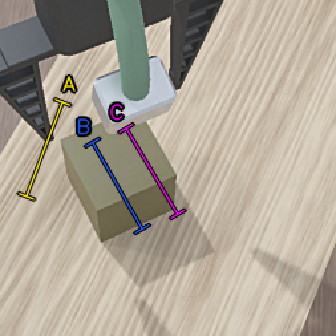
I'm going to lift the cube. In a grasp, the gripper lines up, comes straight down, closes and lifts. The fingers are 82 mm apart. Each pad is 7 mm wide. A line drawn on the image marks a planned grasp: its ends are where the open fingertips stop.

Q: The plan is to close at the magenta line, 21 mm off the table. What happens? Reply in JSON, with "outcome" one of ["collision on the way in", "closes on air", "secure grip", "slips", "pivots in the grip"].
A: {"outcome": "secure grip"}
